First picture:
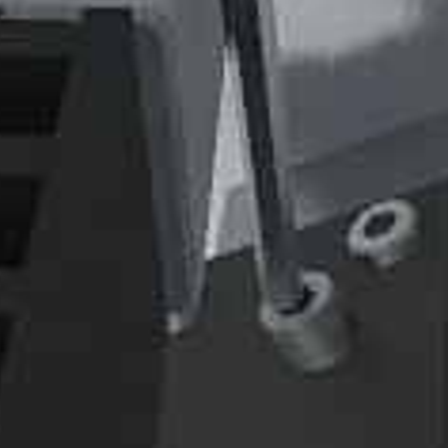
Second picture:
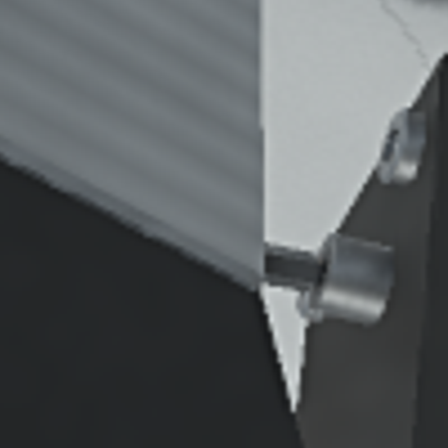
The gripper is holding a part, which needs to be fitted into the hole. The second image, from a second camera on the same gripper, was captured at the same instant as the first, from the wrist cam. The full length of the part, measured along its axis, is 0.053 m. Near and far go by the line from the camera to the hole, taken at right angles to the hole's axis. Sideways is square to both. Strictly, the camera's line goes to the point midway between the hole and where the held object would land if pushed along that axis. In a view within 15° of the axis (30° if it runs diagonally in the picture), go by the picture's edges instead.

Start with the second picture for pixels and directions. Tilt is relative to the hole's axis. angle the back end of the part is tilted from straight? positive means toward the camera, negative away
+34°

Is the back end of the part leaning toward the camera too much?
Yes

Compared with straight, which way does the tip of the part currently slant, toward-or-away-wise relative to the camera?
Away from the camera
